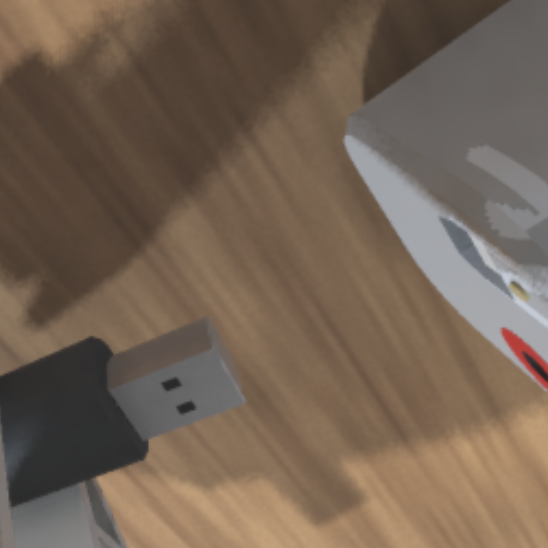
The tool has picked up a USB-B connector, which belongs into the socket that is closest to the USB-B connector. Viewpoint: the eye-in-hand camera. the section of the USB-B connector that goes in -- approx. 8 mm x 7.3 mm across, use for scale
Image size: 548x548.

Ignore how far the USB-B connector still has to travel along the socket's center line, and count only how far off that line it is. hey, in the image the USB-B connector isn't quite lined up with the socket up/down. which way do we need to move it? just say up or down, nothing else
down
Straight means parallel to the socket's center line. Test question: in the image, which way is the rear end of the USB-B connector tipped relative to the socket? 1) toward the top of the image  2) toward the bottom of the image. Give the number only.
1
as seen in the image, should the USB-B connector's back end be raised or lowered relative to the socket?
it should be lowered.
